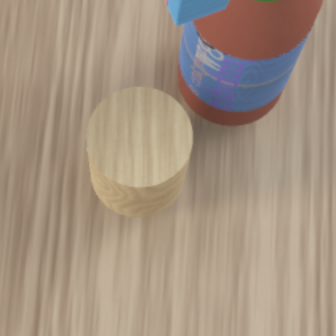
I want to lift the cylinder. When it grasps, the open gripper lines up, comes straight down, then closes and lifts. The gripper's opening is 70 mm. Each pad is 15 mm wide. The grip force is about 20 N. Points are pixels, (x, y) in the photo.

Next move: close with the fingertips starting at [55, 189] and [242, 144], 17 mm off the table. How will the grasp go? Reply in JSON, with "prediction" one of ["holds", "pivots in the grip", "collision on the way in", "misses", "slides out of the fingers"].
{"prediction": "holds"}
